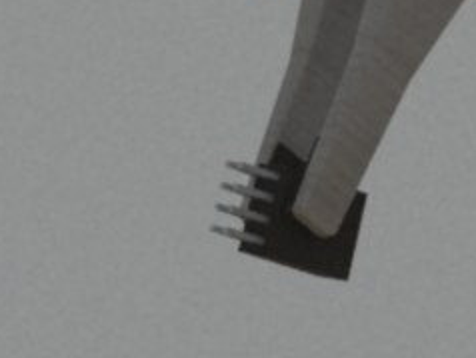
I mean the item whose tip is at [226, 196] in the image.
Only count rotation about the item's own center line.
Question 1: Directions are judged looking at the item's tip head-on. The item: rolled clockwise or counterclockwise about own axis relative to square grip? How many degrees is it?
clockwise, 9 degrees

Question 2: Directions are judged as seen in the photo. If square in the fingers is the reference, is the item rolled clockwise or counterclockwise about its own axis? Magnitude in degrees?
clockwise, 9 degrees
